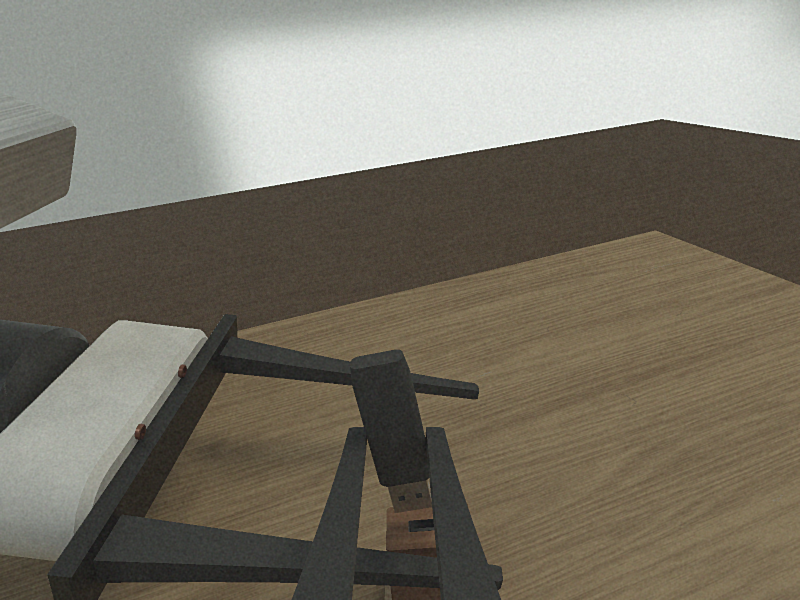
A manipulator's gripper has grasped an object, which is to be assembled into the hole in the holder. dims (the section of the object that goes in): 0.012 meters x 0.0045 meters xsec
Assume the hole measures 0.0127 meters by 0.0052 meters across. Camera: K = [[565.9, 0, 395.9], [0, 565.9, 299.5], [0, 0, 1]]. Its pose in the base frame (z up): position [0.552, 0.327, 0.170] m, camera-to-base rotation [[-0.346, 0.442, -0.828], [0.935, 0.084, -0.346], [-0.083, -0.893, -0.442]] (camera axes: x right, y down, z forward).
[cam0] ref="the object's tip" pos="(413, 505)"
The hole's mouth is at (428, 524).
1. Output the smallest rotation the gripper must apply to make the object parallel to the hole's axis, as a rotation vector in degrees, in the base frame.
[-4, -8, -1]

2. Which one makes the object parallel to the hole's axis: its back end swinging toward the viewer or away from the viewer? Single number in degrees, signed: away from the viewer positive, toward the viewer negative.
5

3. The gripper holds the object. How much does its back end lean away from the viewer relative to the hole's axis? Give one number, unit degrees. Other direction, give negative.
-5

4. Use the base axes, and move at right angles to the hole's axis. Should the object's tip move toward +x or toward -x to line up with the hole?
-x

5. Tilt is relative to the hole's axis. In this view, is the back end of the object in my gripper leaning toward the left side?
Yes

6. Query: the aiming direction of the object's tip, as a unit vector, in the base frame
[-0.02, 0.12, -0.99]

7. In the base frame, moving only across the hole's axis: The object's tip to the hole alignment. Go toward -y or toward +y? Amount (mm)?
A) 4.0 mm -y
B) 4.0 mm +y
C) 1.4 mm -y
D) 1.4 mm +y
B

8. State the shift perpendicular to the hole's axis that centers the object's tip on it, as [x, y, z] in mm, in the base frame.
[-1.1, 4.0, 0.1]
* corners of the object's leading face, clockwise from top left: (394, 503), (432, 496), (433, 507), (394, 514)
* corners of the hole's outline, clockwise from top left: (408, 520), (448, 517), (449, 529), (408, 532)
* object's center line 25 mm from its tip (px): (397, 441)
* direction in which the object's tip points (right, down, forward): [0.20, 0.89, 0.41]
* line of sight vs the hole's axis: 49 degrees
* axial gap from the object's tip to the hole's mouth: 7.5 mm
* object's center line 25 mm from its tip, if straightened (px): (407, 435)
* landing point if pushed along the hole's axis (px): (415, 524)
